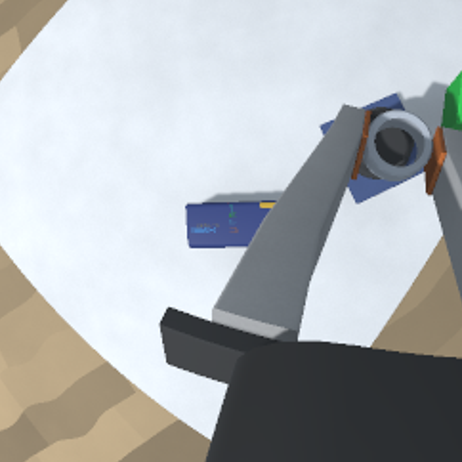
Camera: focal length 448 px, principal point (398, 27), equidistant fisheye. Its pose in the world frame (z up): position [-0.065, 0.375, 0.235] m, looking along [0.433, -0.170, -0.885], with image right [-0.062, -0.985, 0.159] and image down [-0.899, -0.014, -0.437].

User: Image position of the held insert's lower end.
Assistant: (393, 149)
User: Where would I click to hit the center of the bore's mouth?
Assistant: (382, 137)
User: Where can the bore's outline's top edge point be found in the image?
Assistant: (383, 109)
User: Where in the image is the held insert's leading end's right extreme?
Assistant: (425, 150)
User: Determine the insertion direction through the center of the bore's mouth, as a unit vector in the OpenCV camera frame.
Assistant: [-0.16, 0.44, 0.89]
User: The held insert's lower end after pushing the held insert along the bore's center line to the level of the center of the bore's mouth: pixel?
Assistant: (388, 156)
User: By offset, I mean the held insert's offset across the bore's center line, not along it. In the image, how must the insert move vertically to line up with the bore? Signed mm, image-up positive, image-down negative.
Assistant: +8.9 mm
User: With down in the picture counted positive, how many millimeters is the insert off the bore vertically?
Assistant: 8.9 mm
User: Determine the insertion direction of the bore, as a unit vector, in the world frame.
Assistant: [0.00, 0.00, -1.00]
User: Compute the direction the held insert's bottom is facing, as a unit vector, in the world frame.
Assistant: [-0.04, 0.02, -1.00]
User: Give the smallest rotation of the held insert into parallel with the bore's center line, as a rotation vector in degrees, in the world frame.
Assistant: [-1, -2, 0]
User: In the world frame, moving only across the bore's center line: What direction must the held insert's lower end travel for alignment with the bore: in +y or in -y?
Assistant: +y
